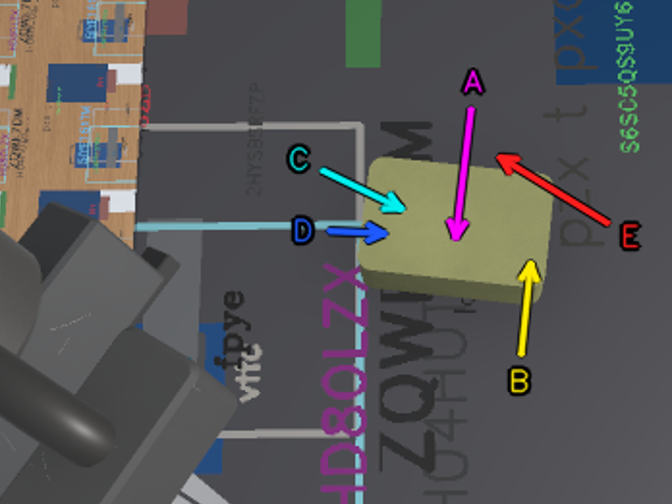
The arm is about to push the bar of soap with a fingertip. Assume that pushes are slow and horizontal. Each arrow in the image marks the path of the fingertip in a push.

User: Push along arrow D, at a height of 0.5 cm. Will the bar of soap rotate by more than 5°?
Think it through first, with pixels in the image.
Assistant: The push goes from (329, 231) to (383, 233).
In the image, it goes mostly right.
The center of mass is at (456, 231). Projected to the push's height, it's at (456, 237).
The push's line passes through the center of mass.
Pushing right, through the center of mass, slides it with almost no turn.
Answer: No.
